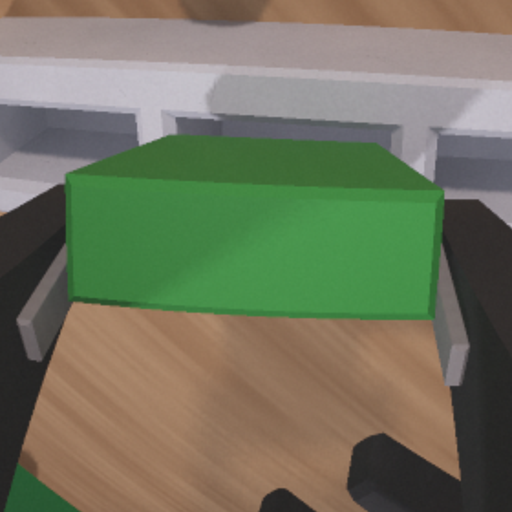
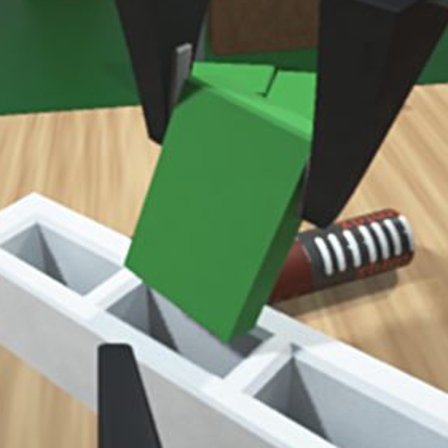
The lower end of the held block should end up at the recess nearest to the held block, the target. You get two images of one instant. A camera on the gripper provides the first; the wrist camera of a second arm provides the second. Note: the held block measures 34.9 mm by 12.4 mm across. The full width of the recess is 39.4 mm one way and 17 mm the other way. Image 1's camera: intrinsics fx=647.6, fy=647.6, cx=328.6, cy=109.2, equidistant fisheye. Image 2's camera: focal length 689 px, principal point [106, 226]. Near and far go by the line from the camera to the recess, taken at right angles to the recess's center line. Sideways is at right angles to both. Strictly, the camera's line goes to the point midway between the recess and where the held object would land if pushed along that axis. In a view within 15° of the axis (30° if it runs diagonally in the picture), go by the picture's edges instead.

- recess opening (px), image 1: [278, 171]
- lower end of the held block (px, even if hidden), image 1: [271, 174]
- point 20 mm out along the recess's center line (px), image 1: [252, 228]
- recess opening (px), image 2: [180, 319]
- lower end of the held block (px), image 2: [185, 299]
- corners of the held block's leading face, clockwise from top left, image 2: [126, 269], [151, 261], [247, 330], [224, 342]
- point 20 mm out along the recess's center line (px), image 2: [178, 257]
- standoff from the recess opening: 0.0054 m
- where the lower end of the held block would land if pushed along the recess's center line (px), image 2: [185, 314]
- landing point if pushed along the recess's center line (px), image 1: [278, 161]

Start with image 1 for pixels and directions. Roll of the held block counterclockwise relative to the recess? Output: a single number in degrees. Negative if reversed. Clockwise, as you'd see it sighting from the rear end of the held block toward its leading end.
-1

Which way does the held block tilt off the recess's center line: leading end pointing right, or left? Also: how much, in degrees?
left, 2°

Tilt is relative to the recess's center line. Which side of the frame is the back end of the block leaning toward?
Right

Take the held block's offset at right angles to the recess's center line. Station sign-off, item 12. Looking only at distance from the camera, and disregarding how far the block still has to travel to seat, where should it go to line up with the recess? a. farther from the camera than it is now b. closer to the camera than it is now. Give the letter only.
a

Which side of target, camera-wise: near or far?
Near.

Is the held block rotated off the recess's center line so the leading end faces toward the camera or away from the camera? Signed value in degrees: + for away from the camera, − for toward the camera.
21

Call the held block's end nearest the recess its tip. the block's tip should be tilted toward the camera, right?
yes
